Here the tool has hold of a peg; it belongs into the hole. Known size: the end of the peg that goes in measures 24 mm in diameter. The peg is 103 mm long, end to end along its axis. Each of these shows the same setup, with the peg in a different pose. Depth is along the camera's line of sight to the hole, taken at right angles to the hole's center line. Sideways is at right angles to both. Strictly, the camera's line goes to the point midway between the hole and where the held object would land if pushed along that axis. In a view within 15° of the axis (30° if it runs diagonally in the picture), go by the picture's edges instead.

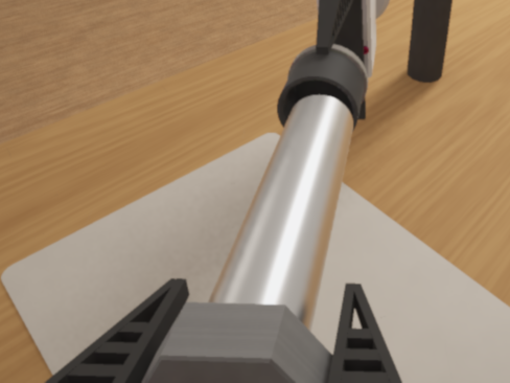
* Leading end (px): (321, 122)
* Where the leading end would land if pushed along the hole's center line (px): (326, 107)

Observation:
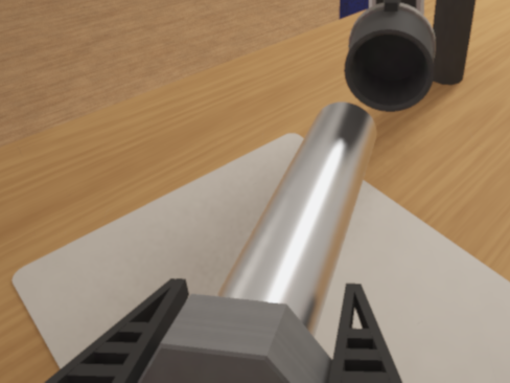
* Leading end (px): (345, 130)
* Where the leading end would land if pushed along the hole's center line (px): (345, 128)

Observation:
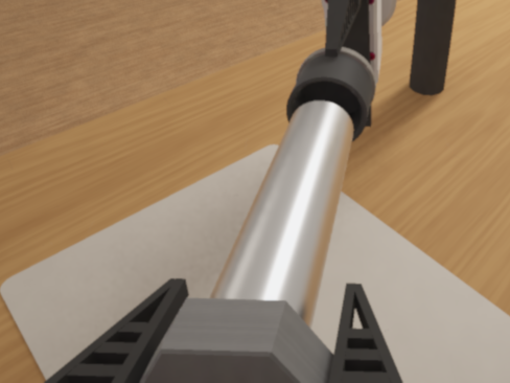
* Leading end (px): (321, 129)
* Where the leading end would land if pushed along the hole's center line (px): (326, 113)

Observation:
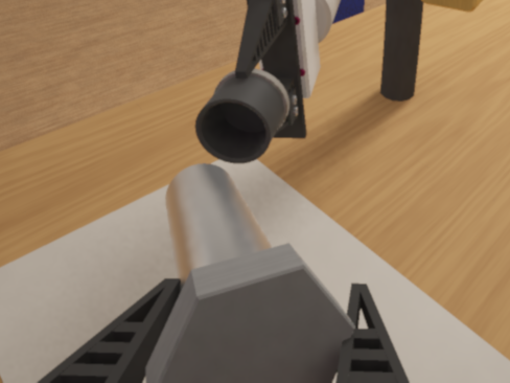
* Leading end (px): (201, 195)
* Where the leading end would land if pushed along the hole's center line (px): (232, 143)

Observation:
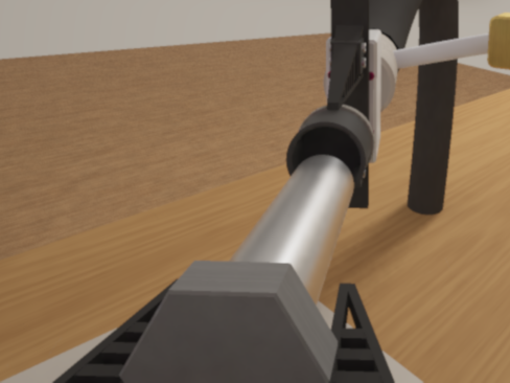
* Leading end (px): (322, 184)
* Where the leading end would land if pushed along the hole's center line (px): (327, 176)

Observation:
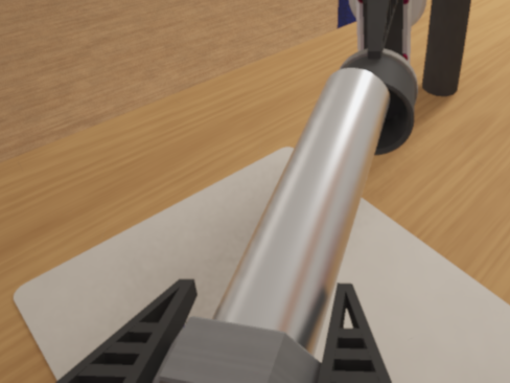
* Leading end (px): (356, 95)
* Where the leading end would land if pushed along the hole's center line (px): (358, 89)

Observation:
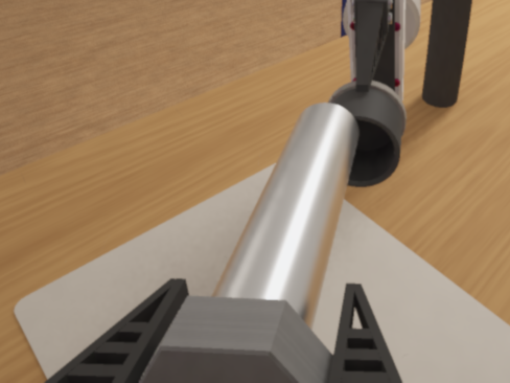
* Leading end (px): (327, 131)
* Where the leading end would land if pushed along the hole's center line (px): (327, 130)

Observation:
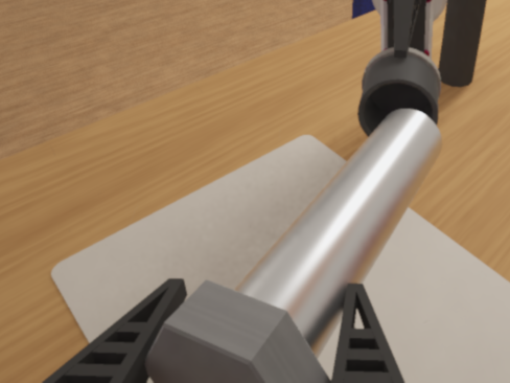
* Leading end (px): (411, 138)
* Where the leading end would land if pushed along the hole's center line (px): (412, 113)
